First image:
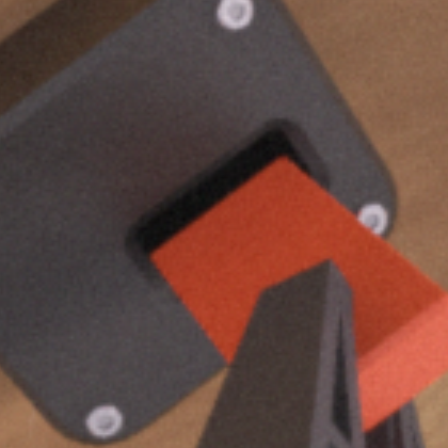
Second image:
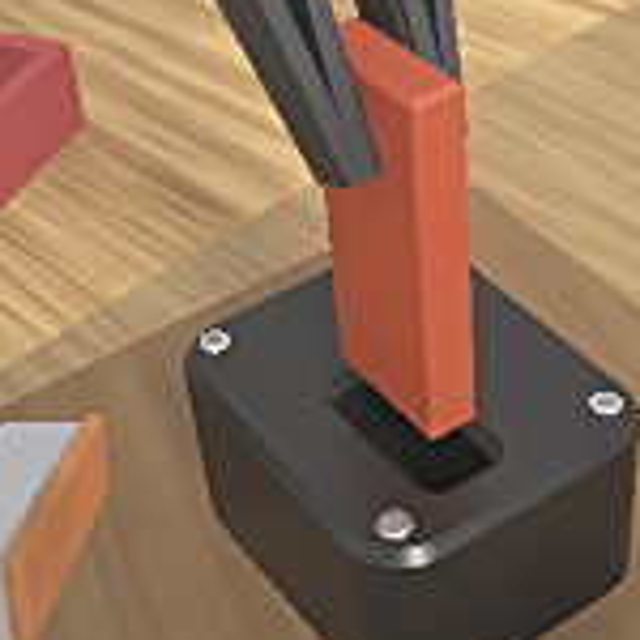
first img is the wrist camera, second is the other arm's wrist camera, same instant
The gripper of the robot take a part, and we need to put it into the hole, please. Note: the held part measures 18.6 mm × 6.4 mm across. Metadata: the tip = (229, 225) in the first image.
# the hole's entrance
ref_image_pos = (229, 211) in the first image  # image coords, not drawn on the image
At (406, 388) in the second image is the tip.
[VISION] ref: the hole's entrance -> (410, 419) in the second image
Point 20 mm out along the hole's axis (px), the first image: (286, 270)
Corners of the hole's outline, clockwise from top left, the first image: (133, 238), (283, 126), (322, 186), (176, 295)
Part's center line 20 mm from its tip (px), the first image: (287, 286)
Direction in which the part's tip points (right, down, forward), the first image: [-0.30, -0.36, 0.88]
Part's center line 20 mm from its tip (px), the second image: (397, 253)
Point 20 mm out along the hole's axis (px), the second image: (401, 288)
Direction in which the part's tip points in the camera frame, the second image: [0.04, 0.72, 0.70]
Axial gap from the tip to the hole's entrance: 4 mm
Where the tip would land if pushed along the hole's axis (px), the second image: (408, 413)
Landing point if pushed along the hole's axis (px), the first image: (219, 214)
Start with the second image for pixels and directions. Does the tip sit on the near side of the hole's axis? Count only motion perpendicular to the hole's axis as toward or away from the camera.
No
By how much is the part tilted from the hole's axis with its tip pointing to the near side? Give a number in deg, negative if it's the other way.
0
